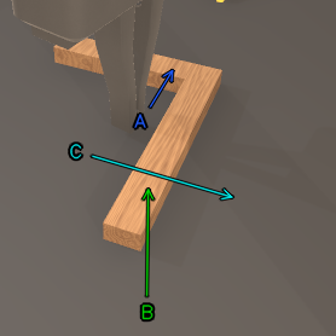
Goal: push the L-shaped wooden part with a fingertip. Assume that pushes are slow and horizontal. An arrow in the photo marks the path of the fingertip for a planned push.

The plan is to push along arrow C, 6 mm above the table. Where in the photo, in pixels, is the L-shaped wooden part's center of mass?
(150, 108)

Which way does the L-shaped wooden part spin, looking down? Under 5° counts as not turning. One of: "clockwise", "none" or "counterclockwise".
counterclockwise
